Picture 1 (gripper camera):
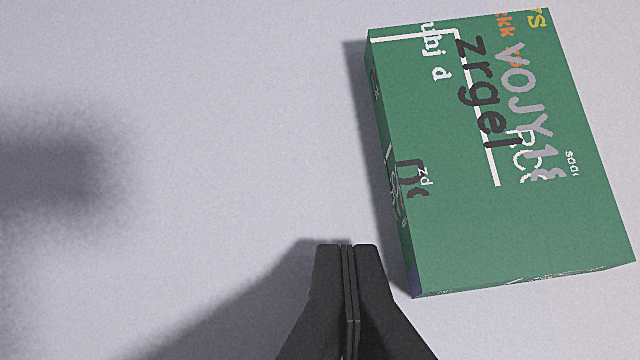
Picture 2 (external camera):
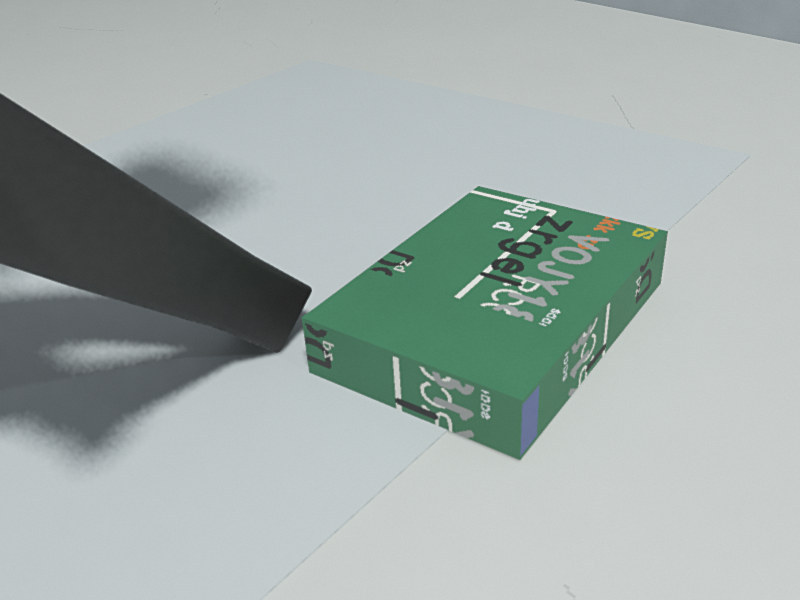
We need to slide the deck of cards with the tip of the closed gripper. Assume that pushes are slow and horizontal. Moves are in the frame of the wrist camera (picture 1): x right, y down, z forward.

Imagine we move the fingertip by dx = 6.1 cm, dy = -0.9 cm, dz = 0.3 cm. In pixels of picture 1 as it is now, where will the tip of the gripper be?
(541, 241)

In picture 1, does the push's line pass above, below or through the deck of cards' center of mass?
Below it

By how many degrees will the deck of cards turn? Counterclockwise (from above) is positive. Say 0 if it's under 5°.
44

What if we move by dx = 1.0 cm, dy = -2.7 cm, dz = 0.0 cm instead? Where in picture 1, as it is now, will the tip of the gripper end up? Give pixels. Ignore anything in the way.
(377, 184)

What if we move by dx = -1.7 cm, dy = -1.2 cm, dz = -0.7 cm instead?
(287, 237)
